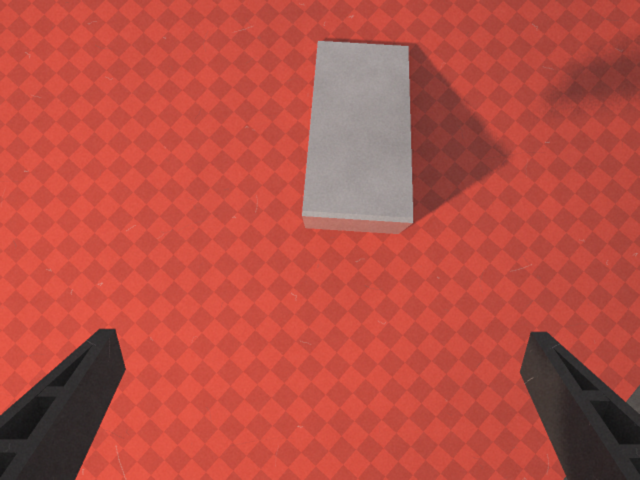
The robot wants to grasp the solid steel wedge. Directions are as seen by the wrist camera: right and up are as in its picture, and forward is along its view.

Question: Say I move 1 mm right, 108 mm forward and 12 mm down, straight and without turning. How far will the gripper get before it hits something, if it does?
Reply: About 101 mm

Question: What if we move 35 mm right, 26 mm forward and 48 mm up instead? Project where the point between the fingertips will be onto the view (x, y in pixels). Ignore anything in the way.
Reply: (445, 157)

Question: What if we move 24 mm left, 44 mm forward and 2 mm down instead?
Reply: (247, 323)

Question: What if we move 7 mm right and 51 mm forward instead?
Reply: (343, 315)
